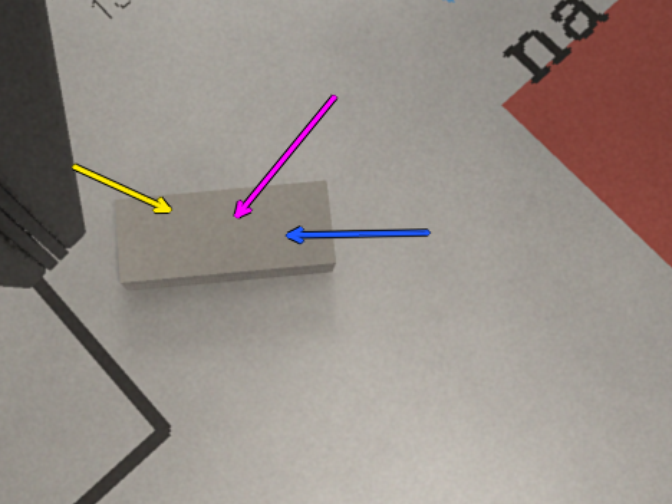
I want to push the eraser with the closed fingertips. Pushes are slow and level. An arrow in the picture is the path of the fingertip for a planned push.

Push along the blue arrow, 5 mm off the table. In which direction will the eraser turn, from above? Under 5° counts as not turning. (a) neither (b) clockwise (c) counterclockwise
a
